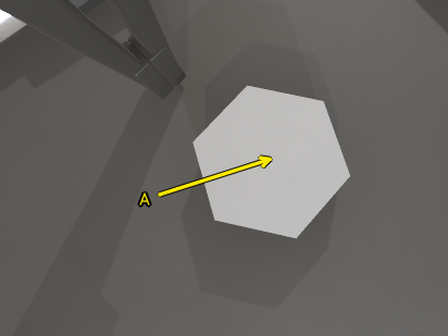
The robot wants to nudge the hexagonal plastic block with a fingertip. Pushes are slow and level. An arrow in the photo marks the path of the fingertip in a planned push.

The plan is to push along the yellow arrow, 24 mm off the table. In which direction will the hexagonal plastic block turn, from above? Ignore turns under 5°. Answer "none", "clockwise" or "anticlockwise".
none
